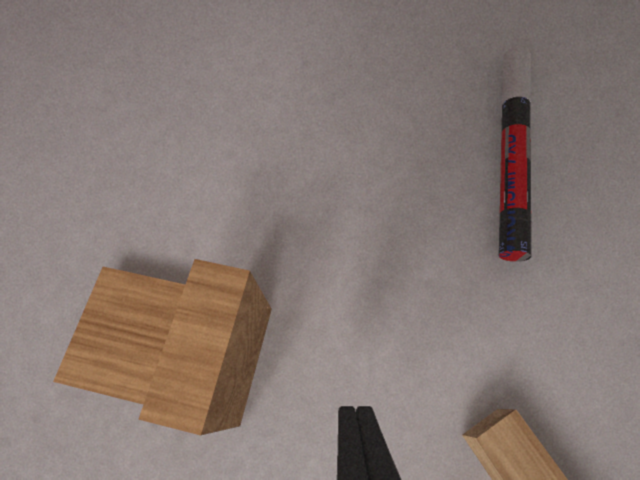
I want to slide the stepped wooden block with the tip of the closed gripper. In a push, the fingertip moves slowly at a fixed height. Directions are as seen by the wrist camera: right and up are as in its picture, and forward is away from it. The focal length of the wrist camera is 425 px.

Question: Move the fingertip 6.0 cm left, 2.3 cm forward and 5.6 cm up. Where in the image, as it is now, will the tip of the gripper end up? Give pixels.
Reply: (205, 265)

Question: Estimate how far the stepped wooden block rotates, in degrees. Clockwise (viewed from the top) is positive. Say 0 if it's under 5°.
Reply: -29
